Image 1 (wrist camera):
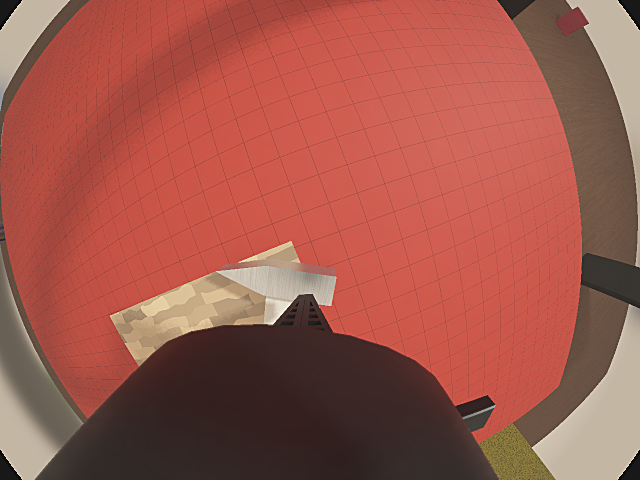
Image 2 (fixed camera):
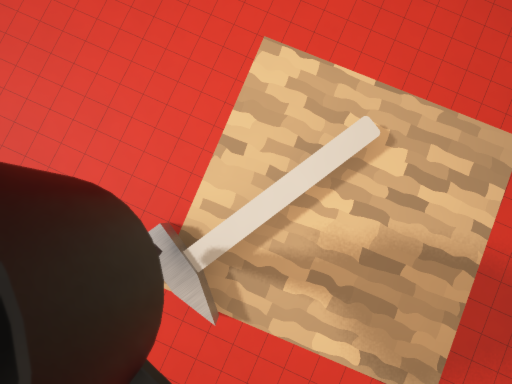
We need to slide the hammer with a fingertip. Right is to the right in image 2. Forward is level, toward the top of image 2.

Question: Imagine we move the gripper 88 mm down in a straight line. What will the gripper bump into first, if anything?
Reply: The hammer
